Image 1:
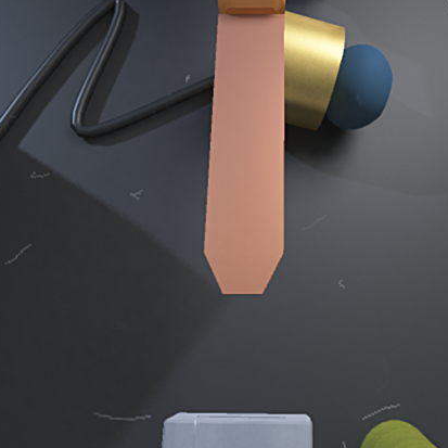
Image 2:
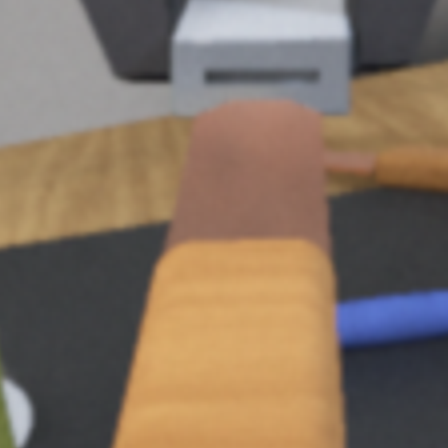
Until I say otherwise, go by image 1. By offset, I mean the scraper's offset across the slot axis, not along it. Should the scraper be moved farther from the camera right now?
Yes
